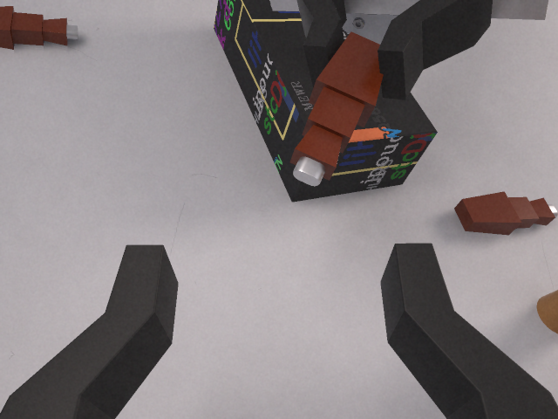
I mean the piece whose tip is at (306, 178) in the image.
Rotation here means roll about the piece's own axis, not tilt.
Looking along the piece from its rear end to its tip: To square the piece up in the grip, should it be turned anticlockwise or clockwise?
clockwise
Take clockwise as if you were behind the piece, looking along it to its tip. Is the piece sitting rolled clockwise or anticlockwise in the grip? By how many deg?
anticlockwise, 25.4°
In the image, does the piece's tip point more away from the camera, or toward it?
toward
